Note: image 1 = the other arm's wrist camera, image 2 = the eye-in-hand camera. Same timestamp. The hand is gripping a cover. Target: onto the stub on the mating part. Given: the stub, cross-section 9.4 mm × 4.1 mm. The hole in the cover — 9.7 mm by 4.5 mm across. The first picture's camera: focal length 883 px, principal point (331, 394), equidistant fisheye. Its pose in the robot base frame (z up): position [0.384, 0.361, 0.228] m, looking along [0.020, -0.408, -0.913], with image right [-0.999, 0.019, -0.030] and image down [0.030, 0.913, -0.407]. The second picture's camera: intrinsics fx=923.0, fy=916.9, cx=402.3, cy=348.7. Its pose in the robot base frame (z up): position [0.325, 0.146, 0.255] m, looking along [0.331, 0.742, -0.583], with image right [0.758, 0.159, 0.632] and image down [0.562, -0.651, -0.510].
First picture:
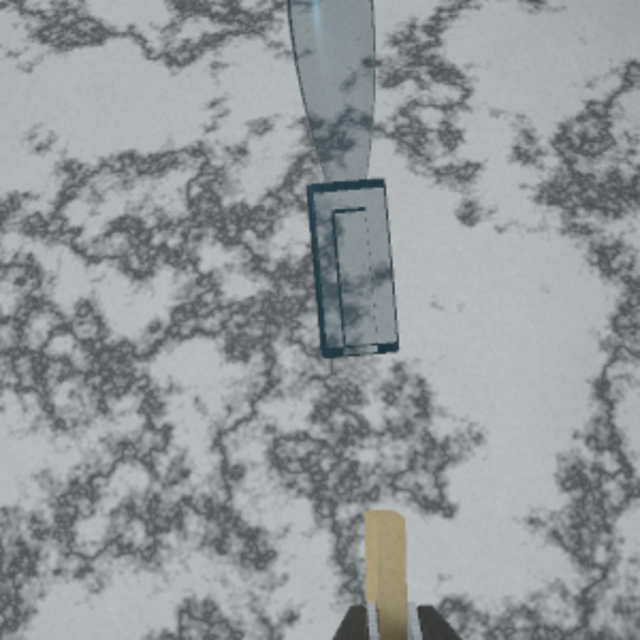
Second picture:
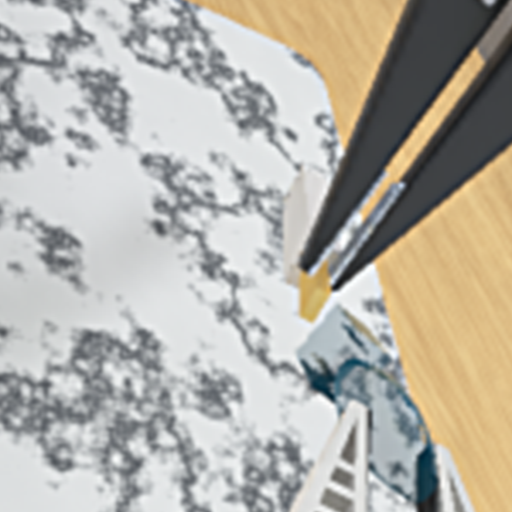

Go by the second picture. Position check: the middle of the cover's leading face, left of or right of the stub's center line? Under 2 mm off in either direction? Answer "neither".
Right
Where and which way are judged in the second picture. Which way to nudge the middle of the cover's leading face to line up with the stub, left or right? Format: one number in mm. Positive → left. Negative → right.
3.2
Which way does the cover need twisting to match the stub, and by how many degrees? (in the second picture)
Counterclockwise, 11°
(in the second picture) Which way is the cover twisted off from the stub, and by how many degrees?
Clockwise, 11°
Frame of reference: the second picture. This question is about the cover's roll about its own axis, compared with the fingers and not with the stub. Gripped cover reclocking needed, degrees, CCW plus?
+10°
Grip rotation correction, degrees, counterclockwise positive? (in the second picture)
+10°
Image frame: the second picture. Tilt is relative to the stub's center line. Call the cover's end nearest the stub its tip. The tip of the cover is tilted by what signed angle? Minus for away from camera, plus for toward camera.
-4°
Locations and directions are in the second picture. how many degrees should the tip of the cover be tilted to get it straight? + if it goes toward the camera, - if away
+4°
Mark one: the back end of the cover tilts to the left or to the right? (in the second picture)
right
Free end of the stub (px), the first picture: (384, 514)
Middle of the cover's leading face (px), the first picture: (361, 349)
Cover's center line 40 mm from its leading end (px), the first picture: (335, 64)
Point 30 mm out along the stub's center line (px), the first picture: (378, 301)
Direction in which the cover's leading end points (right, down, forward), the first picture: [0.09, 0.99, 0.15]
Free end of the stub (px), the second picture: (315, 306)
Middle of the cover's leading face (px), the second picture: (331, 340)
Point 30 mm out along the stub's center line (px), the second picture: (318, 351)
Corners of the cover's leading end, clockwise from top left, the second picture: (336, 301), (369, 327), (327, 377), (293, 352)
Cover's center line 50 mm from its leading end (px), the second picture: (380, 420)
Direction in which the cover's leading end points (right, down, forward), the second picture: [-0.25, -0.31, 0.92]
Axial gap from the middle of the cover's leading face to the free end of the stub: 23.2 mm
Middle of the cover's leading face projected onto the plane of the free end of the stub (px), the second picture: (328, 306)
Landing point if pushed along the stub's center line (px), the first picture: (366, 516)
